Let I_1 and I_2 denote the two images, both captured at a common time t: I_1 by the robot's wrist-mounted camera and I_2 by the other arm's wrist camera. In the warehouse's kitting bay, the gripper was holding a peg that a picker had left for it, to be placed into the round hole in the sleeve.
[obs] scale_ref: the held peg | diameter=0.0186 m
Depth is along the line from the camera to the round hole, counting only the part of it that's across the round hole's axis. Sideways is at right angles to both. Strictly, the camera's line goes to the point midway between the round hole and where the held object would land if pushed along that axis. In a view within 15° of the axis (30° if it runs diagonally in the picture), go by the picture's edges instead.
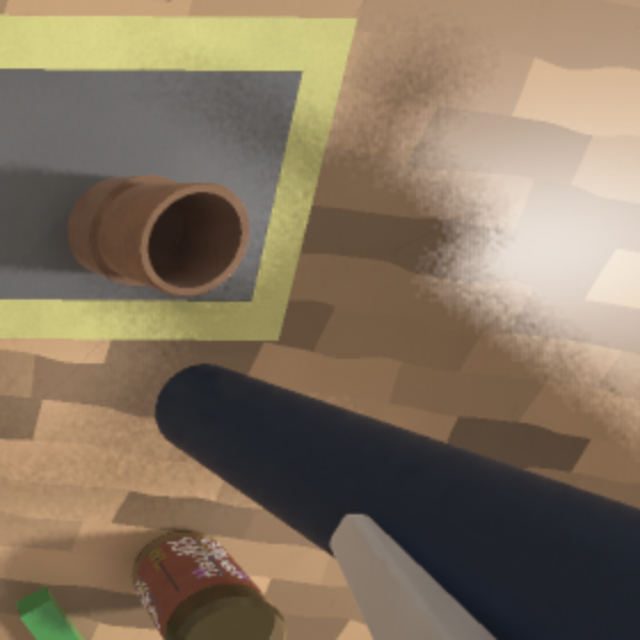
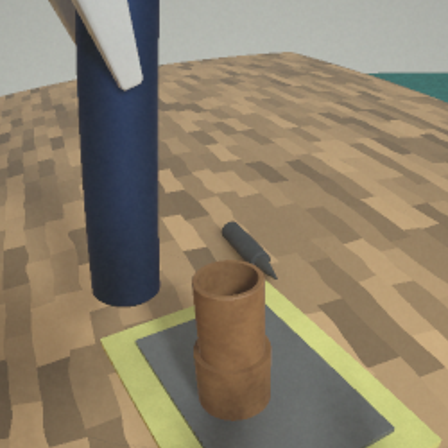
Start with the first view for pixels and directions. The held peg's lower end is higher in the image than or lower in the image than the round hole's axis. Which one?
Lower

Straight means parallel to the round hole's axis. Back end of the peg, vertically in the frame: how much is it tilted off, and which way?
6°, up

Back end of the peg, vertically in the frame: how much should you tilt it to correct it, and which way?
6°, down

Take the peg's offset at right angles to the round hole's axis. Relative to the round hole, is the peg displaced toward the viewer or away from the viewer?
Away from the viewer
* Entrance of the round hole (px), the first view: (194, 241)
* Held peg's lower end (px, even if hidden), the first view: (197, 406)
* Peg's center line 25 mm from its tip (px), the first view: (269, 443)
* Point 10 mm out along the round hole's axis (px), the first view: (219, 245)
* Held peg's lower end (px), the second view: (126, 291)
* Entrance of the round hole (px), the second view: (228, 278)
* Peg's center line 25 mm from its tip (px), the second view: (121, 205)
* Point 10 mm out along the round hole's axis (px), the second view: (226, 249)
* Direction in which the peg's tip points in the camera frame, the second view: [-0.05, 0.81, 0.58]
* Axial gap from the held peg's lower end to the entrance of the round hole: 8.8 mm
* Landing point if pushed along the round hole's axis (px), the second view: (131, 316)
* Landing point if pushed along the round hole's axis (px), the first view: (178, 392)

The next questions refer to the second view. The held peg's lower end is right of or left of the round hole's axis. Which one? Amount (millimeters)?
29.6 mm left
